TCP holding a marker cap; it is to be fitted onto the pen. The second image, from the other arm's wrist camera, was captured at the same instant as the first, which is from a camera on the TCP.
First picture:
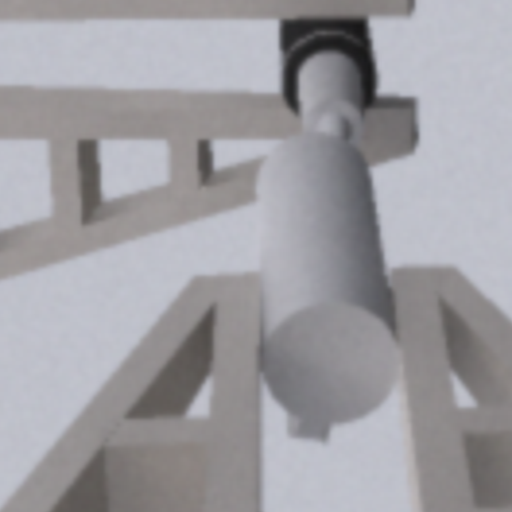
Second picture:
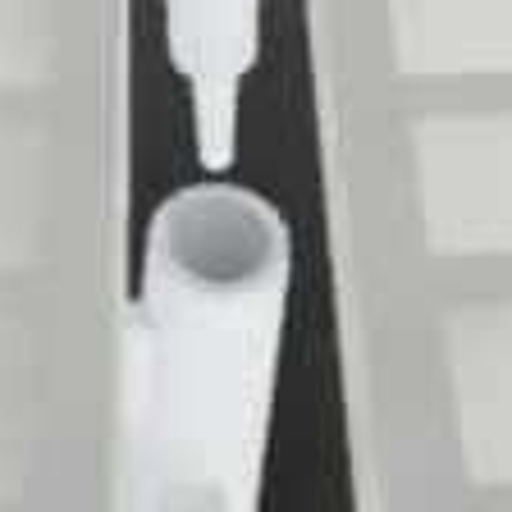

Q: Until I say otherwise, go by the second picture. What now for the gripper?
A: Tilt the marker cap's rear end 5° to the right, pivoting on its leading end. Shift the marker cap 2.0 mm away from the viewer. Then guide it straight on.
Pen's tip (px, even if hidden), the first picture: (336, 163)
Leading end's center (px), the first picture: (314, 183)
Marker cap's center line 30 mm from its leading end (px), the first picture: (330, 352)
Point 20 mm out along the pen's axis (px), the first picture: (344, 242)
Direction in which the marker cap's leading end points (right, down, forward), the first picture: [-0.02, -0.36, 0.93]
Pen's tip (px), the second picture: (216, 158)
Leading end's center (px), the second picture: (219, 238)
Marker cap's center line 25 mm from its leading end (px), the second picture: (194, 463)
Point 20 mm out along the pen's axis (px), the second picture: (220, 350)
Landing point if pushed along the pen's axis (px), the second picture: (218, 182)
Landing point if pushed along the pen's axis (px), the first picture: (313, 163)

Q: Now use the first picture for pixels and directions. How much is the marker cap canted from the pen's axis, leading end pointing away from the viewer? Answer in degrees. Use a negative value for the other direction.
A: -5

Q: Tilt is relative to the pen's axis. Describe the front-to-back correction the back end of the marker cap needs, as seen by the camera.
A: Leaning toward the camera

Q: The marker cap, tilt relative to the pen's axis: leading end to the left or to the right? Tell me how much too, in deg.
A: Left, 1°
